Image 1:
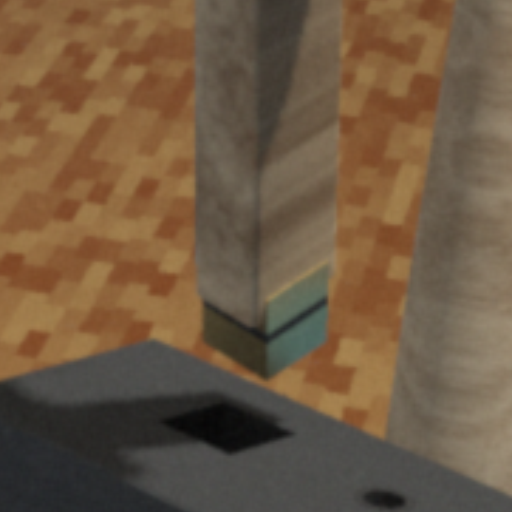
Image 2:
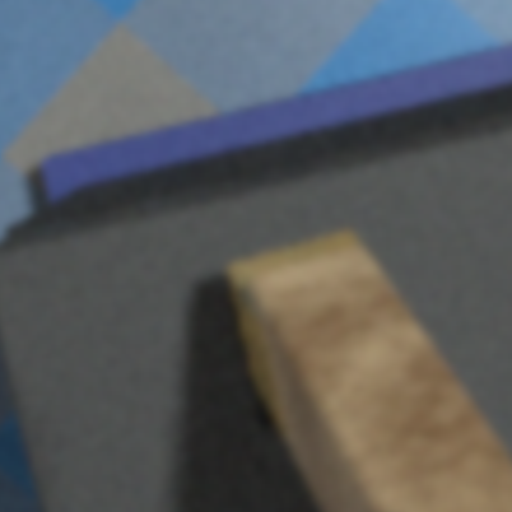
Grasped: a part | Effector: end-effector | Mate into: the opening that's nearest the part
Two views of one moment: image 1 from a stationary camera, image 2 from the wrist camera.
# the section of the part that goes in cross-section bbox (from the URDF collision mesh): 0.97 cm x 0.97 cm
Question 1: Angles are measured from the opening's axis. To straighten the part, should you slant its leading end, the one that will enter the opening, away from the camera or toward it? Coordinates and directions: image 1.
toward
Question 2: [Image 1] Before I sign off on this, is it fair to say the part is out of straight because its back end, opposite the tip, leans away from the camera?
No
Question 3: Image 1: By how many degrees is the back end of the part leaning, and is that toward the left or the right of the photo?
4°, toward the left.
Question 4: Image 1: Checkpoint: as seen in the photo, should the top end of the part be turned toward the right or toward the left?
right
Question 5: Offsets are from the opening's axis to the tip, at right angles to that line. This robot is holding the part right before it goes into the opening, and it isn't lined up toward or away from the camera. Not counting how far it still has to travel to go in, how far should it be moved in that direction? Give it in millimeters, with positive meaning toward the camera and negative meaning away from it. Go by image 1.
+3.1 mm
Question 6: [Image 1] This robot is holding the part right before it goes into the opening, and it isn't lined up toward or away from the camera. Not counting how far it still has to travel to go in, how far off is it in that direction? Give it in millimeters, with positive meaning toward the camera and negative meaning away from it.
-3.1 mm
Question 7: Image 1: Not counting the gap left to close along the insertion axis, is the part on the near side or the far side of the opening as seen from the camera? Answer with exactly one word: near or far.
far
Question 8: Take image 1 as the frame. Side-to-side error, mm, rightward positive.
3.1 mm
